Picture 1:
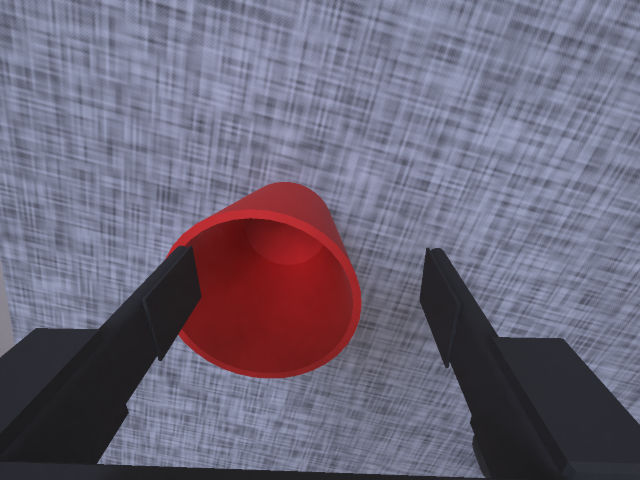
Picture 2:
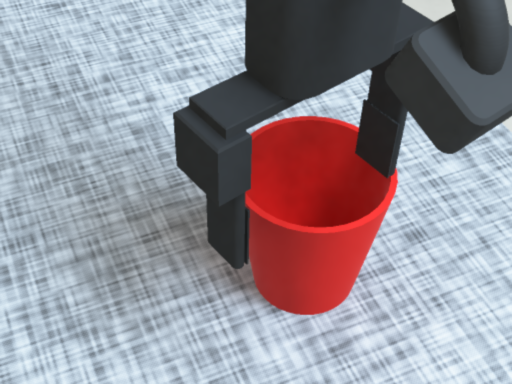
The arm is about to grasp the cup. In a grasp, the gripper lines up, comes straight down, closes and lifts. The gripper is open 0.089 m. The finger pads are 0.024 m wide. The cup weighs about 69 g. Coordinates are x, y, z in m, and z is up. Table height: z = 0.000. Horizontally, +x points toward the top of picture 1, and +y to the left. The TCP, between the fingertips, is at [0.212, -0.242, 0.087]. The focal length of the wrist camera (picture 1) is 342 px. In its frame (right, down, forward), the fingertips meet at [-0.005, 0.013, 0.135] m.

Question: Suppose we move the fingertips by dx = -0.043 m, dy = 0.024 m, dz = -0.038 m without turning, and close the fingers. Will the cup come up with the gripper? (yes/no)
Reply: yes

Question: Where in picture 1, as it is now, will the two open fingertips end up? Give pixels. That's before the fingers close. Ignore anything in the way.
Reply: [192, 304] and [352, 306]

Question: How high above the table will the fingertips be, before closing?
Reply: 0.049 m
